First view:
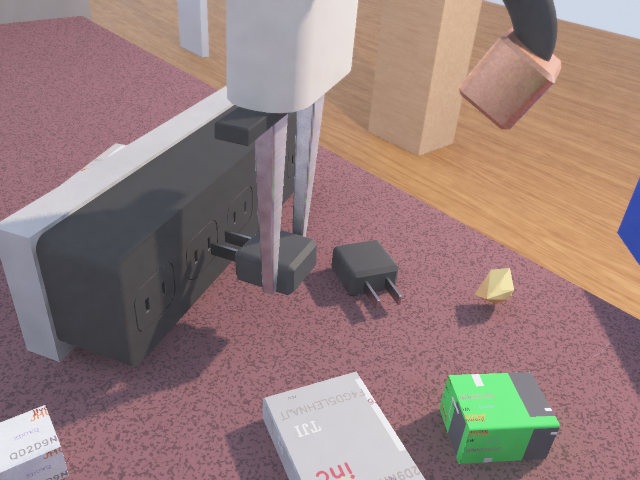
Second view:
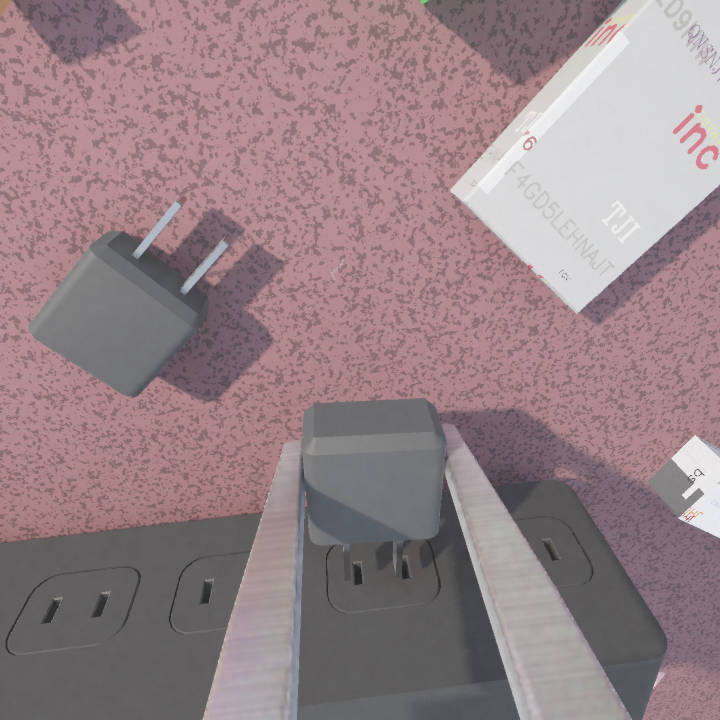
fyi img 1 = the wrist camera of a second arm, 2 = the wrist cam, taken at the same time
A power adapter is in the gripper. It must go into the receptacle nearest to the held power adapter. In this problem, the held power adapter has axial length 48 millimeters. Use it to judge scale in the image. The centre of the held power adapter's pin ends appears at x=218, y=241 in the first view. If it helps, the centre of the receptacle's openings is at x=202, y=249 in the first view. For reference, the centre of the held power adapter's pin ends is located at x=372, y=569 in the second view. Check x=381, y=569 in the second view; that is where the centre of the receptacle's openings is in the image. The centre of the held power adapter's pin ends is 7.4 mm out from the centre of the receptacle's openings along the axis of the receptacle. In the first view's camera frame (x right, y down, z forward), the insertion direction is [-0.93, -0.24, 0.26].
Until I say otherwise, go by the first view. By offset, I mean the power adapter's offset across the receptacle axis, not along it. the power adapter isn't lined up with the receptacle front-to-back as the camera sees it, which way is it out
forward, toward the camera
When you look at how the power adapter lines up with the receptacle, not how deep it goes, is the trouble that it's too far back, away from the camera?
No
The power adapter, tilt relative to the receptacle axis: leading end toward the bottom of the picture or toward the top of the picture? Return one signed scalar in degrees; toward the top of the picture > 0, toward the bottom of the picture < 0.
1
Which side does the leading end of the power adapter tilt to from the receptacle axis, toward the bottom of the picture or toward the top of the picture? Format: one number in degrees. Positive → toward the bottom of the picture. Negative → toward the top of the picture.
-1
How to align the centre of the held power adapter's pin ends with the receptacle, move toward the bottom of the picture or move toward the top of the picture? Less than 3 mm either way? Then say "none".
Down
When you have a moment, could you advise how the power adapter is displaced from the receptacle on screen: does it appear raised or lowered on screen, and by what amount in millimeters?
Raised, 5.9 mm
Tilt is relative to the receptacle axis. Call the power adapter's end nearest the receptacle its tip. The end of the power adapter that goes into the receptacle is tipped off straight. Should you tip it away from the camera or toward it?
toward
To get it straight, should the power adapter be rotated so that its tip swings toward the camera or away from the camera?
Toward the camera
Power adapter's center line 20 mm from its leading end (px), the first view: x=253, y=252
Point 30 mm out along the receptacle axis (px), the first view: x=257, y=265
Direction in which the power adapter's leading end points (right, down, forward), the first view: [-0.91, -0.25, 0.32]
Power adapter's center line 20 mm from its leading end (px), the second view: x=372, y=512
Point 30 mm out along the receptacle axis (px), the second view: x=374, y=485
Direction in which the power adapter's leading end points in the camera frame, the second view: [0.01, 0.87, 0.50]
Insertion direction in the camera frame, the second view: [0.07, 0.87, 0.48]
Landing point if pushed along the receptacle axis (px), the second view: x=373, y=588
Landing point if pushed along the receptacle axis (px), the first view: x=205, y=238
